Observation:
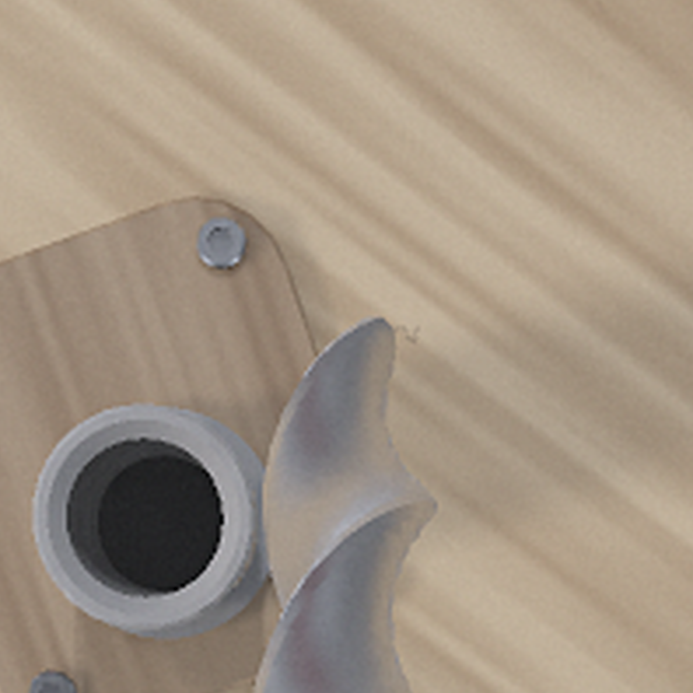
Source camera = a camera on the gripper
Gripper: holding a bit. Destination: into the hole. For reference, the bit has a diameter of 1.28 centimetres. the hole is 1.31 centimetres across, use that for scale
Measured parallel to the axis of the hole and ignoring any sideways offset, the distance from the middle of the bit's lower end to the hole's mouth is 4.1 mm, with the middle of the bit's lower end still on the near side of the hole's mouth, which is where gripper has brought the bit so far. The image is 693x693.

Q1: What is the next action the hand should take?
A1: Tilt the bit's tail end 29.0 degrees toward the top of the picture, pivoting on its leading end. Move the bit 16.9 mm to the left and 10.3 mm toward the bottom of the picture. Then slide it straight in.

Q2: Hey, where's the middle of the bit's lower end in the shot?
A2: [350, 386]

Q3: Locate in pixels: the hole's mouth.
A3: [143, 518]

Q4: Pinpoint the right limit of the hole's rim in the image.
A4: [222, 518]

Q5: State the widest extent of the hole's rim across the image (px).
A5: 161 px

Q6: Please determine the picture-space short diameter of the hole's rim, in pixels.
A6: 157 px

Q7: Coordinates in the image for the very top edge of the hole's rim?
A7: [142, 437]

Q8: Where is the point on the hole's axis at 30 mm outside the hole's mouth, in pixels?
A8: [118, 510]

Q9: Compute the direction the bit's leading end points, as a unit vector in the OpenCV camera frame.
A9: [0.00, -0.62, 0.78]

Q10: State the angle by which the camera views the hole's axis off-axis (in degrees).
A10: 3.5 degrees

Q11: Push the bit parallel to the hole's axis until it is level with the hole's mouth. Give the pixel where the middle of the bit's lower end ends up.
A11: [348, 390]

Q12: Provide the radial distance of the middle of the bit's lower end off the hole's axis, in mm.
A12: 19.8 mm
